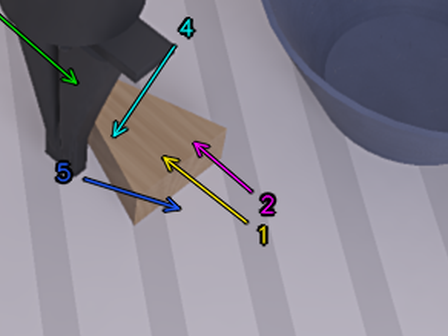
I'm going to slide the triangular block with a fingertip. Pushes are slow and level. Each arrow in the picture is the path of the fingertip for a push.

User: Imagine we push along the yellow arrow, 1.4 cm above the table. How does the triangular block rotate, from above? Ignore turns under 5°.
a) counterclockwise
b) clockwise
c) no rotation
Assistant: c
